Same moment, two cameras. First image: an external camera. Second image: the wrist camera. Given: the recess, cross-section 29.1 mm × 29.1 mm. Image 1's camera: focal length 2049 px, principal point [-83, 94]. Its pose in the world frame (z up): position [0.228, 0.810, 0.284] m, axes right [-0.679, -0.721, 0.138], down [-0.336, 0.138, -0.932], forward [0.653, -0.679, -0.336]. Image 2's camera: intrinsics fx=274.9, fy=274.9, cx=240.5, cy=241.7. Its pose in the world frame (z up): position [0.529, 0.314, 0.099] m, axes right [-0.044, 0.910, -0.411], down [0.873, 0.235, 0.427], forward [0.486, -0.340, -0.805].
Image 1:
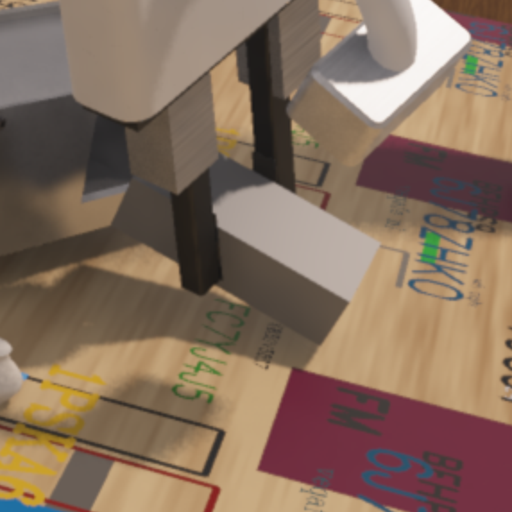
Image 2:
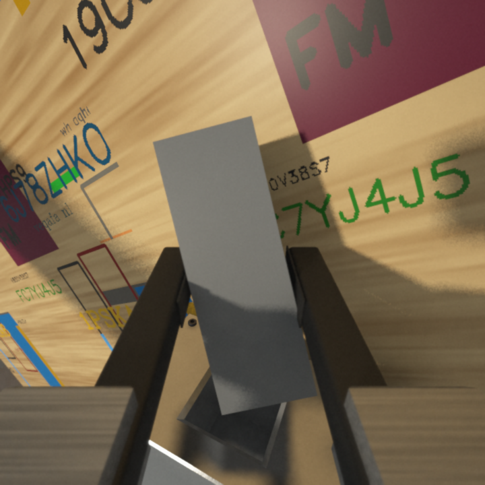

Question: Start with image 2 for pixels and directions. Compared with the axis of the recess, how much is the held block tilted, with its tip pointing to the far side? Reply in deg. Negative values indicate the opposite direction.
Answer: -24

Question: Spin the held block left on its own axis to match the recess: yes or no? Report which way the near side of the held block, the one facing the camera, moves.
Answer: Yes

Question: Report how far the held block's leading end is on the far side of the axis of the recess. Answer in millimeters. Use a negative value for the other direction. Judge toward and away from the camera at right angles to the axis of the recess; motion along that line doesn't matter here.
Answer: -2.1

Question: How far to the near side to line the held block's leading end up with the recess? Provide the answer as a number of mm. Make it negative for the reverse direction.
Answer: -2.1

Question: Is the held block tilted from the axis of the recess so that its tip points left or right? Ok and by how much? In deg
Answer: 19° right
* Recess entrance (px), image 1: [120, 151]
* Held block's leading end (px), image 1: [138, 174]
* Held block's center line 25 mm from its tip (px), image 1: [205, 211]
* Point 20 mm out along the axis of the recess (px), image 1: [165, 172]
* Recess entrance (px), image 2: [239, 397]
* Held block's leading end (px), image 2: [266, 378]
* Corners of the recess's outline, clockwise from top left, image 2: [222, 353], [288, 380], [262, 458], [183, 416]
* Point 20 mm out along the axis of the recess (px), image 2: [242, 361]
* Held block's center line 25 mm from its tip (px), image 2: [249, 306]
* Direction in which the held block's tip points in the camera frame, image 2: [0.24, 0.97, 0.05]
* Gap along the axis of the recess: 16.1 mm
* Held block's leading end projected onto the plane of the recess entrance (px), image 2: [262, 406]
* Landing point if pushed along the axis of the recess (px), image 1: [103, 156]

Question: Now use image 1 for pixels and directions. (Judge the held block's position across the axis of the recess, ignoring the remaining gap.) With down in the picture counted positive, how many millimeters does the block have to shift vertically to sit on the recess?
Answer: -4.3 mm

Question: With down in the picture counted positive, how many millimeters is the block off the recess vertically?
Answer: 4.3 mm
